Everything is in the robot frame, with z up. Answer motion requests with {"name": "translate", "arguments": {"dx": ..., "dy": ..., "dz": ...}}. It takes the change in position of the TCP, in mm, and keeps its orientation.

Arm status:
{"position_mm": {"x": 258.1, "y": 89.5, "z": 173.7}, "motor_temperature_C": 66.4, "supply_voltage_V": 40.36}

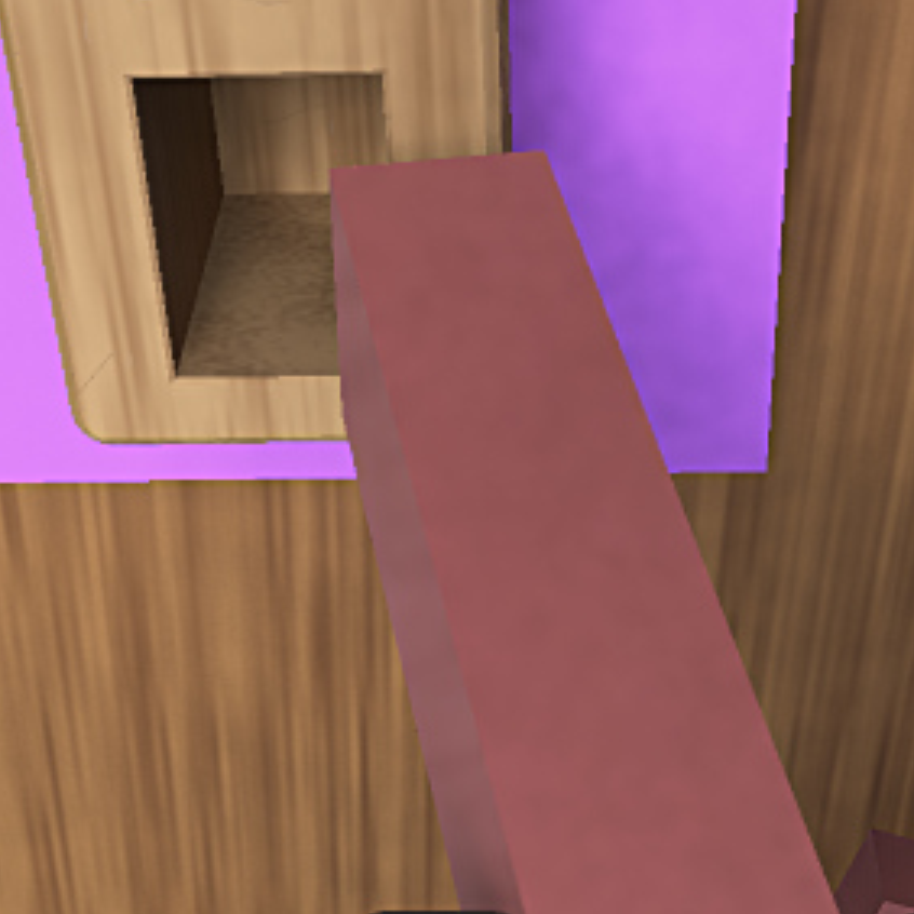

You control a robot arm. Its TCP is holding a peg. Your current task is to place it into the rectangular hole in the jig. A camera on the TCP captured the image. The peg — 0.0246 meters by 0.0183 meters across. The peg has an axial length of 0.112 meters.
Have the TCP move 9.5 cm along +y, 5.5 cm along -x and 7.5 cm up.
{"name": "translate", "arguments": {"dx": -55.0, "dy": 95.0, "dz": 75.0}}
